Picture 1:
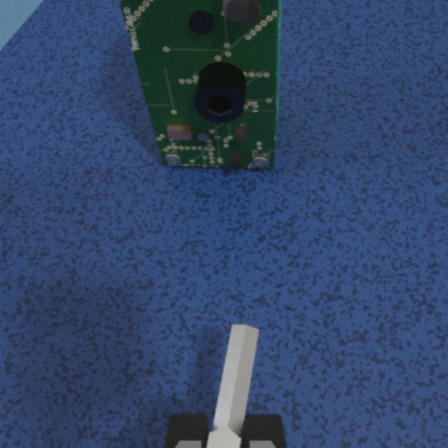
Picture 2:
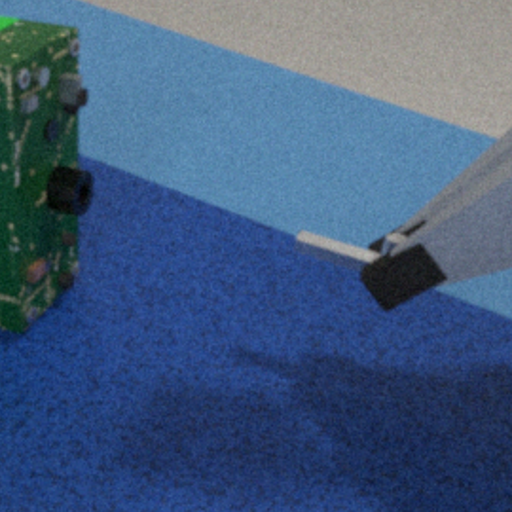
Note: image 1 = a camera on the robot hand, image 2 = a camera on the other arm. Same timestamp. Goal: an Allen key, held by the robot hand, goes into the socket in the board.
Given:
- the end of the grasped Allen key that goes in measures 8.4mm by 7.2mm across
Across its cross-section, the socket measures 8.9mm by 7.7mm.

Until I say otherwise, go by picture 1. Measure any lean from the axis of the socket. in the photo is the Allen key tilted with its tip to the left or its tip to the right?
right
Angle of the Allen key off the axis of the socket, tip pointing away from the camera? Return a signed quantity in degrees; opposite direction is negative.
-3
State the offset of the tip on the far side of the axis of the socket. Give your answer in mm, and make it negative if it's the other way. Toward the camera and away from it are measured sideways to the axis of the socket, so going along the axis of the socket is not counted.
6
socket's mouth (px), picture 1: (219, 105)
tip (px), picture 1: (245, 328)
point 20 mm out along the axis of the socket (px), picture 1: (212, 152)
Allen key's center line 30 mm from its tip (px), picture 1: (225, 442)
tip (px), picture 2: (297, 240)
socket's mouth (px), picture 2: (83, 193)
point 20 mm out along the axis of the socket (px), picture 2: (135, 205)
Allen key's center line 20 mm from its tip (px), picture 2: (354, 258)
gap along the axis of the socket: 74 mm
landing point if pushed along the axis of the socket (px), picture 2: (100, 197)
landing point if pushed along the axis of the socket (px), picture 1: (261, 122)
